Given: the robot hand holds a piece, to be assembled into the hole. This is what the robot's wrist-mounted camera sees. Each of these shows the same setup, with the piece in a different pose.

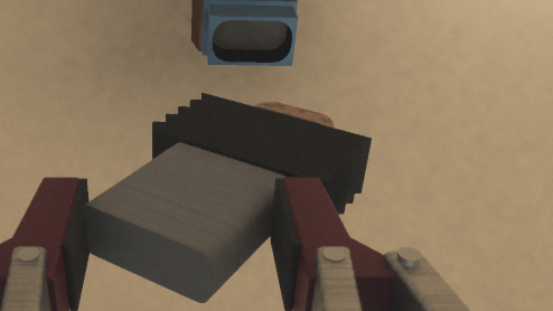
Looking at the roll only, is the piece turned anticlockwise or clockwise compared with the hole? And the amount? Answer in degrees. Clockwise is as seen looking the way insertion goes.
1.1° anticlockwise
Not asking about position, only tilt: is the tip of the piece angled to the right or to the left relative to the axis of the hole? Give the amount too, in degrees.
31.0° right
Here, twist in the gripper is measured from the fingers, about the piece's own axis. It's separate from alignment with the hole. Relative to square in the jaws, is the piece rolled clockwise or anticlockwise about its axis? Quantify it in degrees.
0.8° clockwise
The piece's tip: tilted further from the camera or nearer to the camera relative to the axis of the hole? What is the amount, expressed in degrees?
15.2° further
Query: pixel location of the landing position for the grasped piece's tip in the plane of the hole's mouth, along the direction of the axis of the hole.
[271, 41]

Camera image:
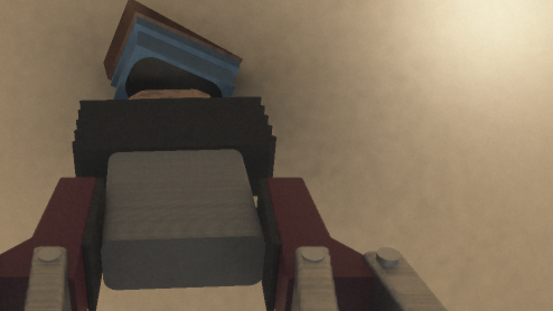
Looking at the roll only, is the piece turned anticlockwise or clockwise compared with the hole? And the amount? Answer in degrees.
24.1° anticlockwise
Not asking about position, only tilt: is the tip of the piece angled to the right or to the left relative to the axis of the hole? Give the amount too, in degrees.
3.2° left
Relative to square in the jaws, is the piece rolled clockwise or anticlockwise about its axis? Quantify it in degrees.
0.1° clockwise
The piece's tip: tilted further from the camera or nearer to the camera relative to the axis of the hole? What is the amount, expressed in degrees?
1.7° nearer
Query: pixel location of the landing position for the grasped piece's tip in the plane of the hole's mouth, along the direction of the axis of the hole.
[169, 100]

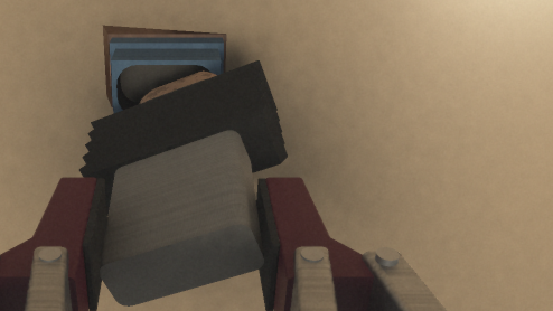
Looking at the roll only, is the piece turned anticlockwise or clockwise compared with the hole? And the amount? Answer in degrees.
22.4° anticlockwise
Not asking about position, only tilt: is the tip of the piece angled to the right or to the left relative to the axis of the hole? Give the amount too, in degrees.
0.4° right
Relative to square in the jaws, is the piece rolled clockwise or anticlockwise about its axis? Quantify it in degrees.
22.5° anticlockwise
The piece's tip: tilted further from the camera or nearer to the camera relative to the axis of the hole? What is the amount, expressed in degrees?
9.5° nearer
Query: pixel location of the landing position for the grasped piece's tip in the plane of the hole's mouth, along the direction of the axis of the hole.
[183, 92]

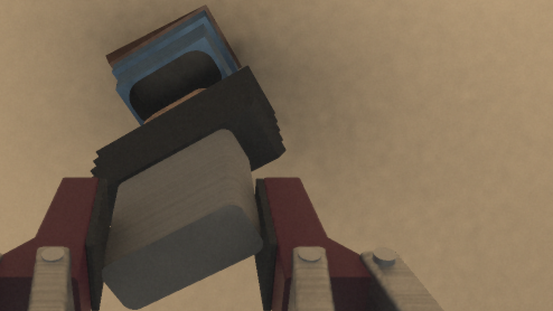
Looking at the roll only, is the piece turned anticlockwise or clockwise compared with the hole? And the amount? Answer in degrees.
0.1° anticlockwise
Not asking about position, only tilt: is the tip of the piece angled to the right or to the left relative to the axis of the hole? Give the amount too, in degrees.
0.8° right
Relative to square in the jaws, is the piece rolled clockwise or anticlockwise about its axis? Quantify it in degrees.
31.4° anticlockwise
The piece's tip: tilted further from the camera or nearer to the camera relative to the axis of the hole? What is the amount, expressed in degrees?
1.3° further
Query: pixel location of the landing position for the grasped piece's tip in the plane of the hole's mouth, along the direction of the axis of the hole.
[184, 103]

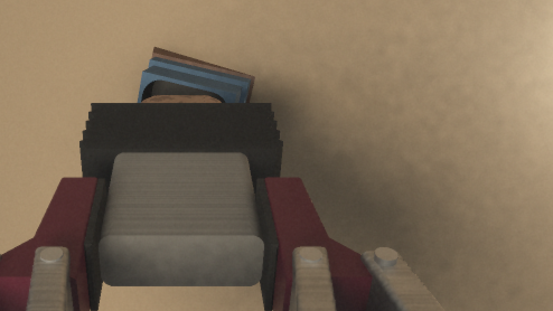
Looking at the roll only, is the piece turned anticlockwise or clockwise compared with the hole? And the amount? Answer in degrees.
9.7° anticlockwise
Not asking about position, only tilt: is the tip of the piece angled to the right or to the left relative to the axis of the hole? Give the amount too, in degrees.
13.0° left
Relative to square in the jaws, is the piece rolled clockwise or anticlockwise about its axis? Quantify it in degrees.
0.0°
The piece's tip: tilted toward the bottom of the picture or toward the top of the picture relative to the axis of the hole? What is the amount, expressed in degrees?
11.3° up
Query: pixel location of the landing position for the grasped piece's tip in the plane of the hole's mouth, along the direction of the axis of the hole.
[194, 98]

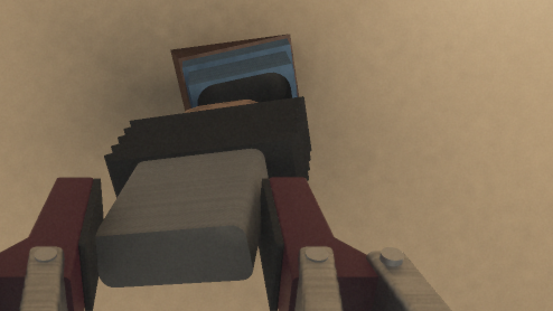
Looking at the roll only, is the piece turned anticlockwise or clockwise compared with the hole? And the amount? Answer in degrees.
0.1° anticlockwise
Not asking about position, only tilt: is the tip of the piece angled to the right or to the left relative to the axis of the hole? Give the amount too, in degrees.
11.4° right
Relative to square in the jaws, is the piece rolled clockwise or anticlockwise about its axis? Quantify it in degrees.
13.0° anticlockwise
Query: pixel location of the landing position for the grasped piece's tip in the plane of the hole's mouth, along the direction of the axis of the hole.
[223, 106]

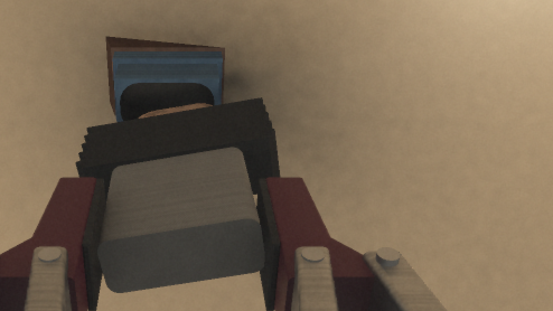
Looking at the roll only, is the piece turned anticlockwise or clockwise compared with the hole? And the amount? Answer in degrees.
10.0° anticlockwise
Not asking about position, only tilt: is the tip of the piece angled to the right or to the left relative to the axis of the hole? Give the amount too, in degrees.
0.7° left
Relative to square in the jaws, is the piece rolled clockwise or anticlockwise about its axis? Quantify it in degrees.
10.0° anticlockwise
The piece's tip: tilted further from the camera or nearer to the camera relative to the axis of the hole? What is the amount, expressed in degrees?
3.5° further
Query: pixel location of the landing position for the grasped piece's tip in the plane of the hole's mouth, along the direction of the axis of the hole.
[178, 111]

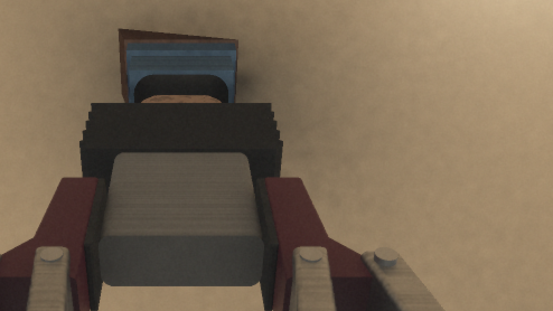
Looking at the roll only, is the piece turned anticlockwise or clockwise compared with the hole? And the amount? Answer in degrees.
0.0°
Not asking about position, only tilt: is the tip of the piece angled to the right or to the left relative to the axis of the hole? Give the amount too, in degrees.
0.0°
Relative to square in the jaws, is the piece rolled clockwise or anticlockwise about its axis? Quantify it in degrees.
0.0°
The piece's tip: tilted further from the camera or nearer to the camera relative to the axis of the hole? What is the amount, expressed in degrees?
0.0°
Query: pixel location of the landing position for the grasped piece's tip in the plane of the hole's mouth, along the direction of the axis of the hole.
[181, 99]
